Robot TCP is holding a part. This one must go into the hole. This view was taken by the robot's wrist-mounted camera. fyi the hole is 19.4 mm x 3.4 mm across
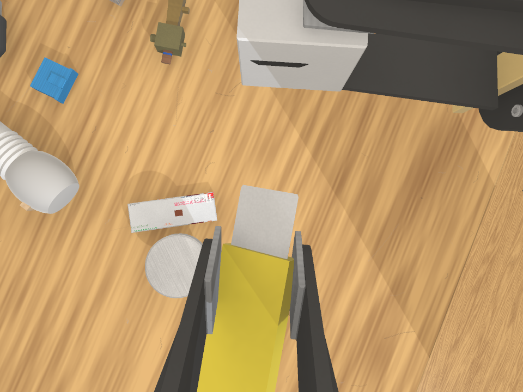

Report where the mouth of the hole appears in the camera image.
(279, 64)
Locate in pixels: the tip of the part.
(271, 189)
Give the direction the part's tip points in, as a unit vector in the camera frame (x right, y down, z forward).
[0.18, -0.98, -0.01]
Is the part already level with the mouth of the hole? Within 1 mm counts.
no
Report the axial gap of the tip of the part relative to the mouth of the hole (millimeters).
43.6
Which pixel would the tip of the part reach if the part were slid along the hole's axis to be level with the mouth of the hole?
(279, 48)
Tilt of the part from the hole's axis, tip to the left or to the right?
right
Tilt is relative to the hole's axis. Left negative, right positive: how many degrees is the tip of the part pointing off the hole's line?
7°
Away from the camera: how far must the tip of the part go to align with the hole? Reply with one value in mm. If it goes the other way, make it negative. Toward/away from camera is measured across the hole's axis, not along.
10.8
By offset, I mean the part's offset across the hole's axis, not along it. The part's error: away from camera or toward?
Toward the camera.
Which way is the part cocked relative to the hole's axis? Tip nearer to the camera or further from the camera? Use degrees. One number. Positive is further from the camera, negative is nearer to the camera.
-6
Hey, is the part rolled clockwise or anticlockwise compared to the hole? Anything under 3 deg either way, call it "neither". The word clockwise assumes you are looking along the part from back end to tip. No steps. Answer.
anticlockwise
